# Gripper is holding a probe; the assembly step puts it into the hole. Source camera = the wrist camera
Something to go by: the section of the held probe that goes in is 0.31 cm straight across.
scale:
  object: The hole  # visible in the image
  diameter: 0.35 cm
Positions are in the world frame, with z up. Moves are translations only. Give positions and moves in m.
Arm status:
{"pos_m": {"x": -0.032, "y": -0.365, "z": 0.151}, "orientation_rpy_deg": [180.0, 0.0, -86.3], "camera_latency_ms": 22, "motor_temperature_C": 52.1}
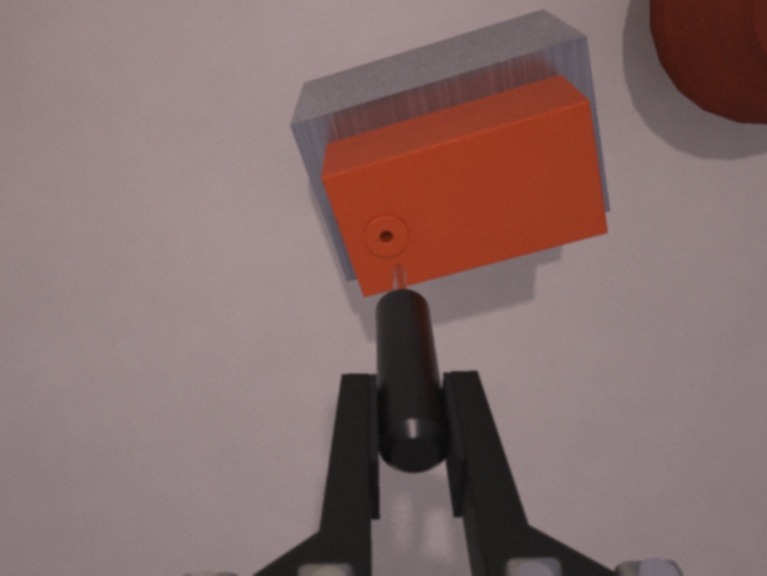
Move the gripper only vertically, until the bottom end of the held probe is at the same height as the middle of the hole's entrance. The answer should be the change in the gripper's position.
{"x": 0.000, "y": 0.000, "z": -0.018}

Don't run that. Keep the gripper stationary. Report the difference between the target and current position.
{"x": 0.000, "y": 0.000, "z": 0.000}
